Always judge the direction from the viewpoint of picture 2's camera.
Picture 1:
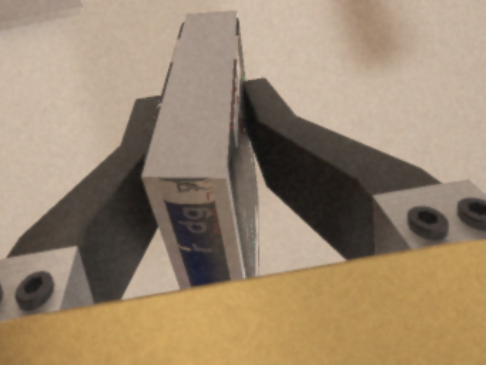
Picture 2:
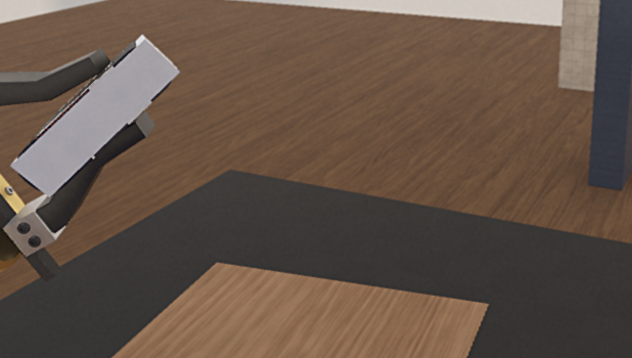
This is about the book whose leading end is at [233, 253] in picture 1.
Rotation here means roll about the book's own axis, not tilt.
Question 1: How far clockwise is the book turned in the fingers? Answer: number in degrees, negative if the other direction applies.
-13
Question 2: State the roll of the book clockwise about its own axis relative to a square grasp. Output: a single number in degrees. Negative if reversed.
-13
